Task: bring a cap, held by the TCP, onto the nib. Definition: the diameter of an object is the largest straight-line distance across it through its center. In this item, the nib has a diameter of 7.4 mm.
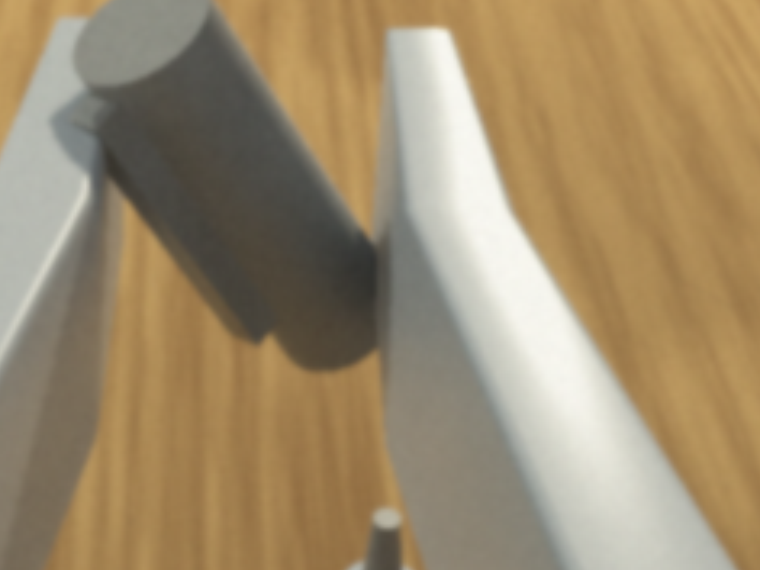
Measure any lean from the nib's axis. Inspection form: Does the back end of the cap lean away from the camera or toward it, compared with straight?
The back end leans 14.7° toward the camera.
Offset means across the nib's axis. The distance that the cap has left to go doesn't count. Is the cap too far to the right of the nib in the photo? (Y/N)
N
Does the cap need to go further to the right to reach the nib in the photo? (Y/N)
Y
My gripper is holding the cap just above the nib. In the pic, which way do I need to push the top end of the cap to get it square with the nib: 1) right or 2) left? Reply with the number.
1
